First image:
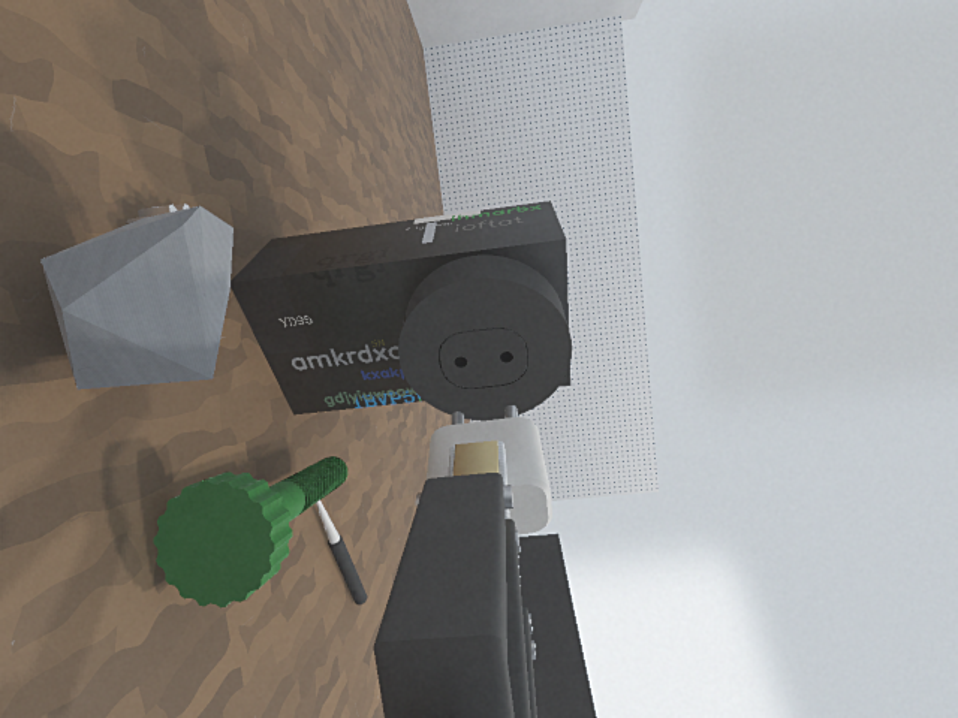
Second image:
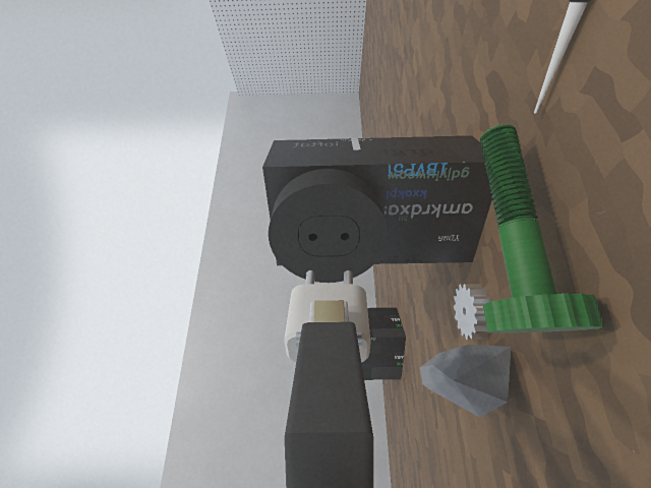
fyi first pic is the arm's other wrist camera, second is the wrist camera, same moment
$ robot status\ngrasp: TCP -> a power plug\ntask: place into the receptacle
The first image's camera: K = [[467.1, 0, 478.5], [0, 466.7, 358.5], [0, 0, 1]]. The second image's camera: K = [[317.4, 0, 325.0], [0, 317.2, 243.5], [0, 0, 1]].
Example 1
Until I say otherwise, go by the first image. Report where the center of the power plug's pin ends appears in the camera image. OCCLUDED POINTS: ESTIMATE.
(484, 412)
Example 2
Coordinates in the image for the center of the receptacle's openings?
(483, 359)
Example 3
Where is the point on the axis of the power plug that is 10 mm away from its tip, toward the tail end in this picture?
(485, 430)
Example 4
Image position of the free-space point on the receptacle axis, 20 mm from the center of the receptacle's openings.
(484, 390)
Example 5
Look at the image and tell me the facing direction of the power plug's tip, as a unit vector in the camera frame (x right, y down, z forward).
[-0.02, -0.52, 0.85]
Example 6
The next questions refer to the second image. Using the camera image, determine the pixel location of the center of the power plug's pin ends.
(329, 272)
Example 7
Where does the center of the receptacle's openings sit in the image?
(329, 237)
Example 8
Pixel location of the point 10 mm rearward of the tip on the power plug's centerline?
(329, 287)
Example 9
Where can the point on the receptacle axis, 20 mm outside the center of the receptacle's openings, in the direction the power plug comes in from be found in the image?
(329, 257)
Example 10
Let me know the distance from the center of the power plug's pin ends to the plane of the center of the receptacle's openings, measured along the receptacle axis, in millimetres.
32
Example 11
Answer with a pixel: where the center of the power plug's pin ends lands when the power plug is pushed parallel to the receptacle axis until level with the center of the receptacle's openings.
(329, 237)
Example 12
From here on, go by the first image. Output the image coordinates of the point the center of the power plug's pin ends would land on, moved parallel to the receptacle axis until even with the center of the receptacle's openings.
(483, 359)
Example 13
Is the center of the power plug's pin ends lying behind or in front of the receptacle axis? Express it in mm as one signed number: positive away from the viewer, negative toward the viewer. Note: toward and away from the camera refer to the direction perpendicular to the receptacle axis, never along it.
0
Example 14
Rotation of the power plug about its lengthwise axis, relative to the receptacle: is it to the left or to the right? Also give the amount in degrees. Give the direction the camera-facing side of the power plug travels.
0 deg
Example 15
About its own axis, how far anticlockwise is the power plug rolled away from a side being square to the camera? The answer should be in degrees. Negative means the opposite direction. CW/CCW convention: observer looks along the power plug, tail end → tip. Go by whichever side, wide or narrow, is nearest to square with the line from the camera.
5
